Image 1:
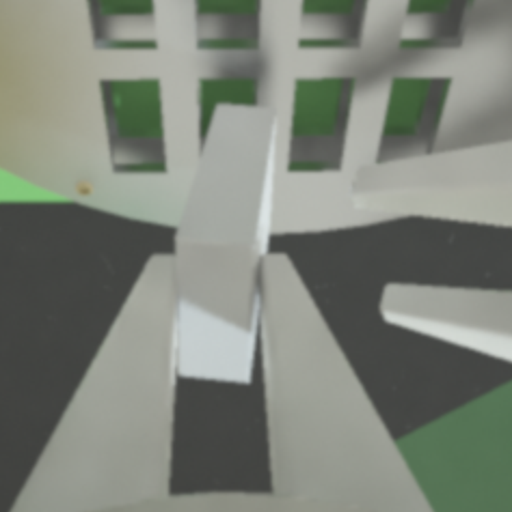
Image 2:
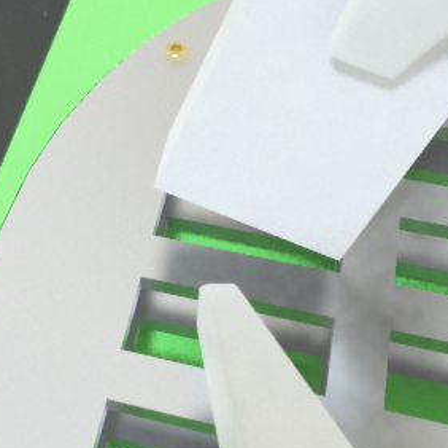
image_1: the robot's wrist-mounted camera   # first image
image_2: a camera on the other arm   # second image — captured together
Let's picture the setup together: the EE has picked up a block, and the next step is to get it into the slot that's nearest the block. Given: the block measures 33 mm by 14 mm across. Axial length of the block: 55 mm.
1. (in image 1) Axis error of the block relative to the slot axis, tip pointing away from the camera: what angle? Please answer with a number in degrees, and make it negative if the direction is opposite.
+17

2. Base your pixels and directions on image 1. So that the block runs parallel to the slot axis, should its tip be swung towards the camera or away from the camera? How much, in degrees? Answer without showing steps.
towards, 17 degrees

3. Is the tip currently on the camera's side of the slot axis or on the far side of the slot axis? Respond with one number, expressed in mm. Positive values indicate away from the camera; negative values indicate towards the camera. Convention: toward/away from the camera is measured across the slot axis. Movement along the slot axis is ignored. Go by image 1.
+0.7

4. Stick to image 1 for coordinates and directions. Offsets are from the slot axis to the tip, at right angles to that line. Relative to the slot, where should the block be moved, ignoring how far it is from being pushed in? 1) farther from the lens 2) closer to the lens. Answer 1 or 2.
2

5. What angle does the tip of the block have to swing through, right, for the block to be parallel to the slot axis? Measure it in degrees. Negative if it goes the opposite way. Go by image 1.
-7

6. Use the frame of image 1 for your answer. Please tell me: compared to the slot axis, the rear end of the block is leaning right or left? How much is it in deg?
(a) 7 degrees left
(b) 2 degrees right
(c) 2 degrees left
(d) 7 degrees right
a

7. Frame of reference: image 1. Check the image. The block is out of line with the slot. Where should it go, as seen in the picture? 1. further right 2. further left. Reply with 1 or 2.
2

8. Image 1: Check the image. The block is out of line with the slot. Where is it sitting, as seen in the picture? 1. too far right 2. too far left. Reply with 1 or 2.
1

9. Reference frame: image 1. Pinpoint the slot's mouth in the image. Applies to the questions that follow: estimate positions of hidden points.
[227, 128]

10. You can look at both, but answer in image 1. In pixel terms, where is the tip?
[244, 165]

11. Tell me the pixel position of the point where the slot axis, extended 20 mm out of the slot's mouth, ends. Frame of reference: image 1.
[228, 186]

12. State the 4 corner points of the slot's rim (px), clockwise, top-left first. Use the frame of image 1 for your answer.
[197, 78], [258, 78], [254, 172], [200, 172]

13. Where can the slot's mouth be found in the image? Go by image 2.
[251, 221]

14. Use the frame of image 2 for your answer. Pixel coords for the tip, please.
[250, 196]

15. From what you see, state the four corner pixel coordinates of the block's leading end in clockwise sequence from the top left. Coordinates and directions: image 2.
[170, 137], [339, 204], [335, 259], [156, 188]

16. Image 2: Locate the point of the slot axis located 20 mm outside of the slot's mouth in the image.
[261, 151]

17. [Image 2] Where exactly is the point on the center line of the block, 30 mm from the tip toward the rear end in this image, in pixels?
[326, 71]

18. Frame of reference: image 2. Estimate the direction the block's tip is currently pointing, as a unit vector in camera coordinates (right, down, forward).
[-0.26, 0.68, 0.68]

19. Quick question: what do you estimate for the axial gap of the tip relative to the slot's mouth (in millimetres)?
12.5 mm

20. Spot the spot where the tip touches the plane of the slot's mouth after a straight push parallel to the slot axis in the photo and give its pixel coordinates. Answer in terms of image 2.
[244, 238]

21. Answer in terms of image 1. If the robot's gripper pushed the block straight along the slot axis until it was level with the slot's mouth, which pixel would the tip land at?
[243, 129]
